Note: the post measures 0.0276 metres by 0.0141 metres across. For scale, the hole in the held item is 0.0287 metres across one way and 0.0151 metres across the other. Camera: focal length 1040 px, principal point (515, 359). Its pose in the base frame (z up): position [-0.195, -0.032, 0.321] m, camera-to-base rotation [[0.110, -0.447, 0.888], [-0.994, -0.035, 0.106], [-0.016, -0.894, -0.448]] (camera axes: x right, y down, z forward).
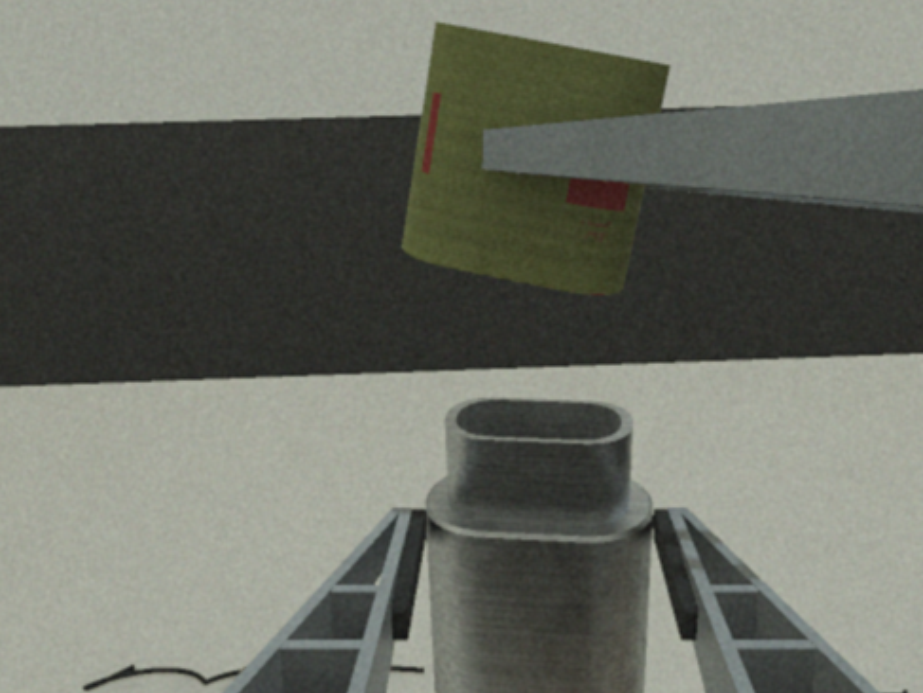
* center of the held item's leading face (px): (512, 267)
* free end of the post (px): (538, 419)
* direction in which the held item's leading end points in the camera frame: [-0.18, 0.94, 0.28]
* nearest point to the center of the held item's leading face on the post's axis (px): (538, 274)
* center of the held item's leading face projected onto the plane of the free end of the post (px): (514, 409)

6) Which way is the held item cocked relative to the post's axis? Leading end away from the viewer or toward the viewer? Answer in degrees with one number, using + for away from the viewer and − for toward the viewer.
-6

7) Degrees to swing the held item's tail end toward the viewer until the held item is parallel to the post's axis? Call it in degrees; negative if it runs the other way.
6

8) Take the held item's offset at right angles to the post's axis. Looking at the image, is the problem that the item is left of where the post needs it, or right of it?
It's left of it.

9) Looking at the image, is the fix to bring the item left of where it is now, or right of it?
The fix is to bring it right.

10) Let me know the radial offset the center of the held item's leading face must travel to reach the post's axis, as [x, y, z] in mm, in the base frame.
[-2.9, -3.9, 0.2]

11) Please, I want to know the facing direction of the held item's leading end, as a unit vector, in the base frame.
[-0.19, 0.17, -0.97]

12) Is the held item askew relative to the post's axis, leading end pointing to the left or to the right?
left

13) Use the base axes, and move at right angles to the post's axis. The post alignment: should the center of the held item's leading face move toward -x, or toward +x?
-x

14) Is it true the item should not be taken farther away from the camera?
Yes

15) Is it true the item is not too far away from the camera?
No

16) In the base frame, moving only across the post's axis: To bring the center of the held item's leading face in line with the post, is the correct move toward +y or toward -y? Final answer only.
-y

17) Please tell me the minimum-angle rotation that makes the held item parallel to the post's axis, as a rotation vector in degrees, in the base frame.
[-10, -7, 1]

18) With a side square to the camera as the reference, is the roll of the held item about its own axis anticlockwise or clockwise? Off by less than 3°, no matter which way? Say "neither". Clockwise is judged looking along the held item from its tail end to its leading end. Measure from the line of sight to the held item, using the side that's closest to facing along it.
clockwise
